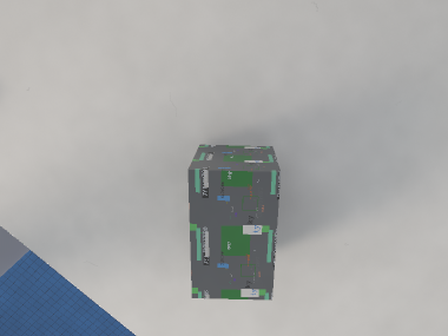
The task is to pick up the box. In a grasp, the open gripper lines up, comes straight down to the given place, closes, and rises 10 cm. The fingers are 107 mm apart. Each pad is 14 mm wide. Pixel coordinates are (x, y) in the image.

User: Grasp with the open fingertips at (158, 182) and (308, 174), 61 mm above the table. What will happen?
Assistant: It's held firmly, and lifts cleanly.
